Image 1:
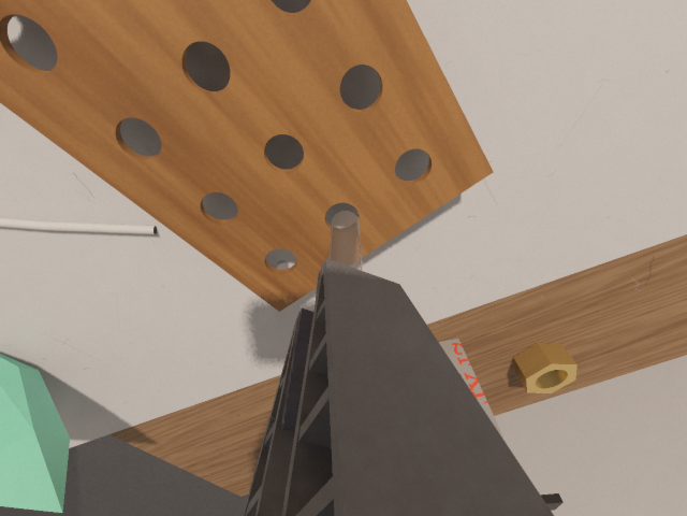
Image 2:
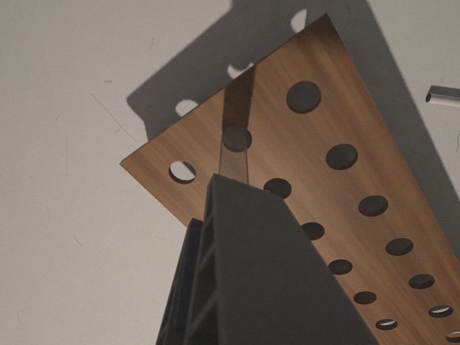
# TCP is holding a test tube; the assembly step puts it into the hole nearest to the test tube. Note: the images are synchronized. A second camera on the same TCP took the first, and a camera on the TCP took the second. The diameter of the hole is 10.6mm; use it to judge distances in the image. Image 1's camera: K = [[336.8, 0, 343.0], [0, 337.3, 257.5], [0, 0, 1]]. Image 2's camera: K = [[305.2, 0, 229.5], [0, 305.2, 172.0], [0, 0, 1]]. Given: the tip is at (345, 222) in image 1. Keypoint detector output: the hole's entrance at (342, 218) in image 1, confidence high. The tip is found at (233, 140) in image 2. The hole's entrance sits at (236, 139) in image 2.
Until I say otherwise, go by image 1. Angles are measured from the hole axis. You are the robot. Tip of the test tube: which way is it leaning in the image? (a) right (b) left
a
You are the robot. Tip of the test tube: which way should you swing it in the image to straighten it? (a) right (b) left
b
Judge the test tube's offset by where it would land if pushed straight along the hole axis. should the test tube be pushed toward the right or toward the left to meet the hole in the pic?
toward the left
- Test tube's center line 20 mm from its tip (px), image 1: (345, 260)
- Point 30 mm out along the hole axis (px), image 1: (352, 281)
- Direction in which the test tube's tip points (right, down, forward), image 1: [0.01, -0.58, 0.81]
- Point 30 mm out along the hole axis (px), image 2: (226, 193)
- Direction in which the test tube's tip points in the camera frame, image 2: [0.01, -0.58, 0.81]
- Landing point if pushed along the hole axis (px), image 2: (234, 138)
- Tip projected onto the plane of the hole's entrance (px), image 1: (345, 219)
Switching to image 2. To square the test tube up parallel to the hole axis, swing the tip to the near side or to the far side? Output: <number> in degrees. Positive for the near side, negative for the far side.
0
